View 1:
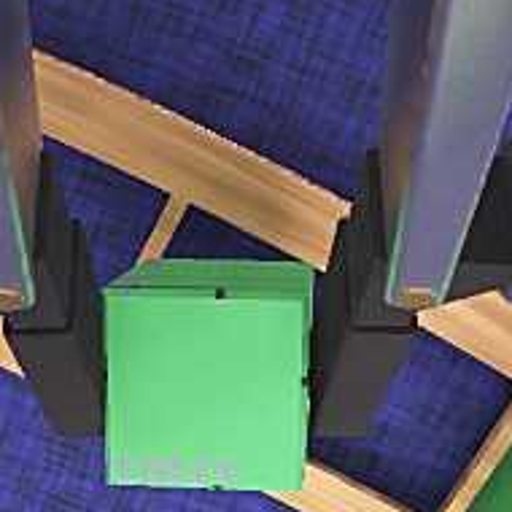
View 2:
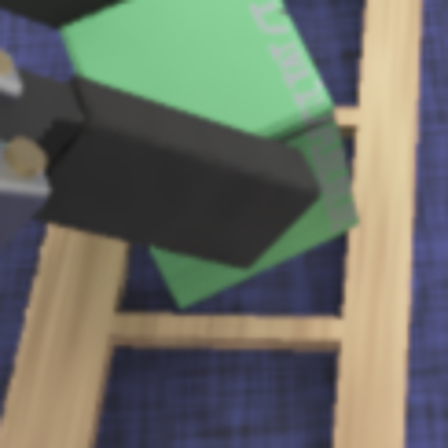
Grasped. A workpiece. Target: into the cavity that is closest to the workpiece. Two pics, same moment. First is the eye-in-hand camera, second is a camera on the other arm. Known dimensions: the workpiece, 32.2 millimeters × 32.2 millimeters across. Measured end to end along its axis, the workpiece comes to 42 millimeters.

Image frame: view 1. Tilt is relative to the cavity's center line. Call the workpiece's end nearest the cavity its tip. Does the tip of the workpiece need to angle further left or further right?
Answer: Further left

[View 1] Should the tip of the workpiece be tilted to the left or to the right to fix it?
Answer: The tip should be tilted to the left.

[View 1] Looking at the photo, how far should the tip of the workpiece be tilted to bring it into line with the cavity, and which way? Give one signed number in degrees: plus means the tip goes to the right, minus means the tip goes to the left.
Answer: -4.2°

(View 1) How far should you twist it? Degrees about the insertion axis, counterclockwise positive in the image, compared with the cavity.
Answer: -27.1

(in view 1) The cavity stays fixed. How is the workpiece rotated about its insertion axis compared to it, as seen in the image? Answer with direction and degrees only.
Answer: counterclockwise 27.1 degrees

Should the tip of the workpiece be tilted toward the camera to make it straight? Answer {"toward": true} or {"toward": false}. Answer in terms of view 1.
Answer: {"toward": true}

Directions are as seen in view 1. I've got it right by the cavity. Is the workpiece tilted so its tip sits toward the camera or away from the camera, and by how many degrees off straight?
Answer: Tip away from the camera, 4.8°
